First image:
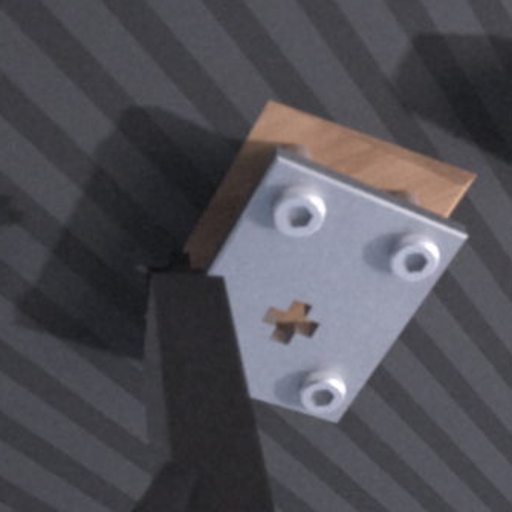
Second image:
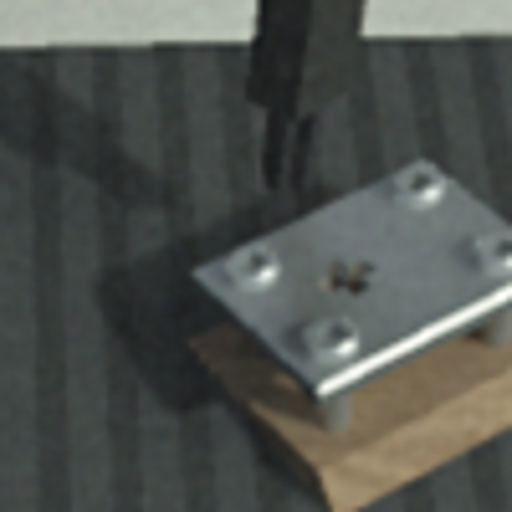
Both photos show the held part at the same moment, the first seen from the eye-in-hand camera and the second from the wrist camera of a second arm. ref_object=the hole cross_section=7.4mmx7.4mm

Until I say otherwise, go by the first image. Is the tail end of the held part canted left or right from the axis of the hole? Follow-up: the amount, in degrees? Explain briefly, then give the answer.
Tip at (176, 275)
30 mm back along its center line: (195, 408)
If it were straight, that would be at (169, 448)
The difference has a component of 27.9 px right
At about 10.29 px/mm, that's 27.9 / 10.29 = 2.7 mm
Its tail end leans asin(2.7 / 30) = 5° that way, so its tip points left
Final answer: right, 5°
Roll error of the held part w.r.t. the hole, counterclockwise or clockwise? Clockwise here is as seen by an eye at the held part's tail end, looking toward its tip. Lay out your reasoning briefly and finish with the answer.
Across its tip, its midline runs from (146, 274) to (205, 276)
Matched to the hole, that would run from (149, 266) to (202, 284)
So it's rolled about 18° counterclockwise
Final answer: counterclockwise
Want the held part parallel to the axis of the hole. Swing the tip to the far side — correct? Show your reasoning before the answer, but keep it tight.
If it were straight, the held part would be seen about 37° from end-on
It's seen about 27° from end-on
Its tail end leans 37 - 27 = 10° to the near side, so its tip points to the far side
Final answer: no
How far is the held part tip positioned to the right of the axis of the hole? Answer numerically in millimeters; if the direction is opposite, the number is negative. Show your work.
Tip at (176, 275), hole at (290, 322)
Gap along the axis ≈ 2.9 mm
Pushed straight in, it lands at (176, 261)
Its miss has a component of 111.9 px left
Scale that way ≈ 7.98 px/mm
Offset = 111.9 / 7.98 = 14.0 mm
Final answer: -14.0
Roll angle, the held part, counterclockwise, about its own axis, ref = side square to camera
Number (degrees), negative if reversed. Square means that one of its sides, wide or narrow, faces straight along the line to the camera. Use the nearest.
-12
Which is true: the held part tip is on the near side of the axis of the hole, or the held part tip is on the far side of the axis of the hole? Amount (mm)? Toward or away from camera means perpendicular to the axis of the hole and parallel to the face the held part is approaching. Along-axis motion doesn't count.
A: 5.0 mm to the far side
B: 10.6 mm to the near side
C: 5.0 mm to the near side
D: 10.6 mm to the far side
B
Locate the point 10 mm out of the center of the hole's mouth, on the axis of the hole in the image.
(295, 371)
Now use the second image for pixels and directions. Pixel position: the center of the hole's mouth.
(346, 276)
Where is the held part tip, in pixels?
(286, 179)
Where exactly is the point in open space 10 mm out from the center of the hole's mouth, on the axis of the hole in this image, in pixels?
(346, 209)
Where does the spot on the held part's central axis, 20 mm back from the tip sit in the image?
(308, 30)
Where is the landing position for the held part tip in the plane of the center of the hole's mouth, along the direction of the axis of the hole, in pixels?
(286, 198)
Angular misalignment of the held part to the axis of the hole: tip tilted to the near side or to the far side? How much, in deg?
near side, 6°
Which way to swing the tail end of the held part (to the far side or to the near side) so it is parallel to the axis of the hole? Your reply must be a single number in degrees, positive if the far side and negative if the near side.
-6
